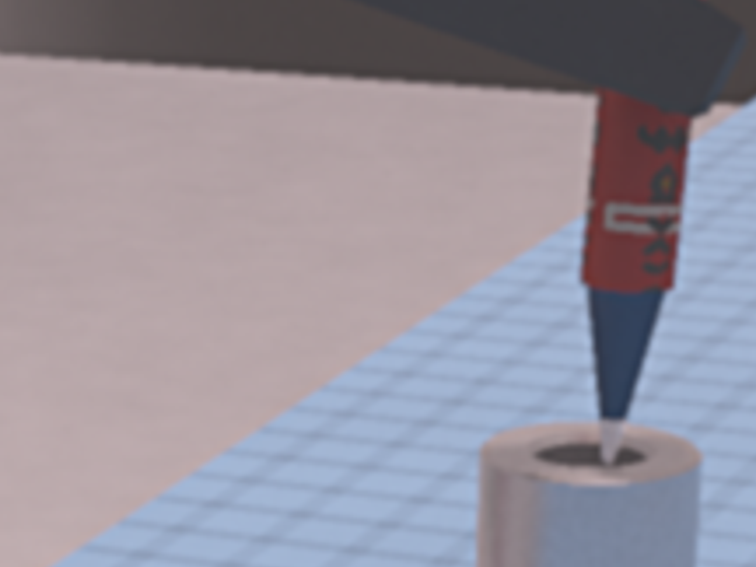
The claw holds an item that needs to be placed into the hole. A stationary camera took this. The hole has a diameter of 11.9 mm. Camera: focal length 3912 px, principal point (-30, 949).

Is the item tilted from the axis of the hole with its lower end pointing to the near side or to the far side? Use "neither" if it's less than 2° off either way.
near side
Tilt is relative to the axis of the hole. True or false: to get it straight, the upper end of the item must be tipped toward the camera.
True
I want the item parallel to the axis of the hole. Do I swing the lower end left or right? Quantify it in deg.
right, 3°
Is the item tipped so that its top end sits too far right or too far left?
right
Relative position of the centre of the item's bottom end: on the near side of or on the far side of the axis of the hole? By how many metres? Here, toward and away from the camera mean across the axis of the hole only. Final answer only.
near side, 0.0053 m
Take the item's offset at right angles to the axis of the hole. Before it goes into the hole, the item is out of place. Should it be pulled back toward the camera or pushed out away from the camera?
Pushed out
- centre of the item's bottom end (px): (608, 462)
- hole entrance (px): (590, 449)
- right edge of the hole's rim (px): (648, 451)
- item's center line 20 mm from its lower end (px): (628, 268)
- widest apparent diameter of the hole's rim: 114 px
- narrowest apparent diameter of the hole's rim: 31 px
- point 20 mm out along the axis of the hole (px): (599, 260)
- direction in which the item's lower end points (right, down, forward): [-0.05, 0.95, 0.31]
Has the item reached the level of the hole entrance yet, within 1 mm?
yes
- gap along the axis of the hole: 0.0002 m
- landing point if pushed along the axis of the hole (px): (608, 464)
